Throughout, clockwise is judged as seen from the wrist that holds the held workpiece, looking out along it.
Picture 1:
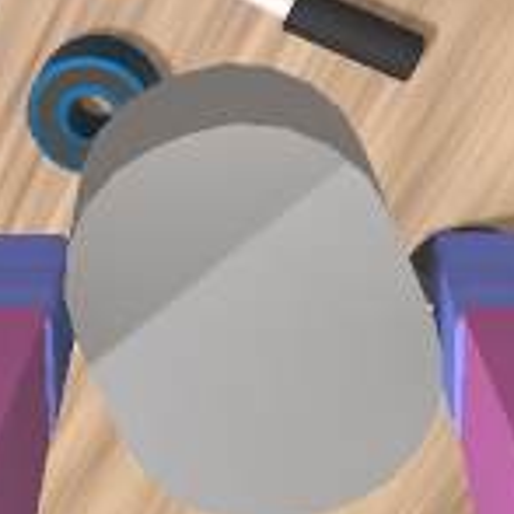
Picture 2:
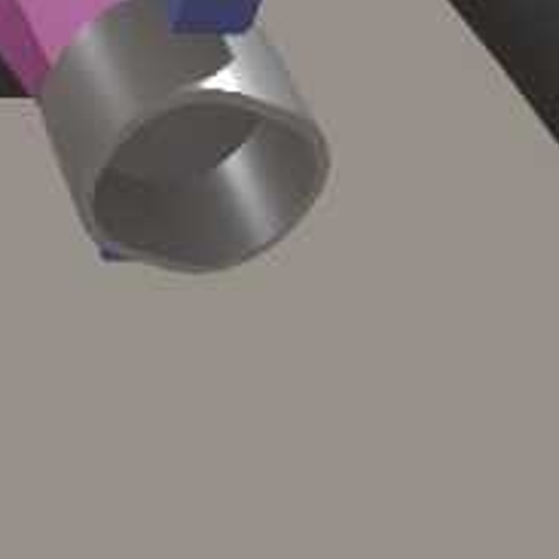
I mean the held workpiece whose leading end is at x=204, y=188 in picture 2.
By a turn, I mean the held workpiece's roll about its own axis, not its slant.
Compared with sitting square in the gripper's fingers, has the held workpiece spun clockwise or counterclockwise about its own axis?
counterclockwise
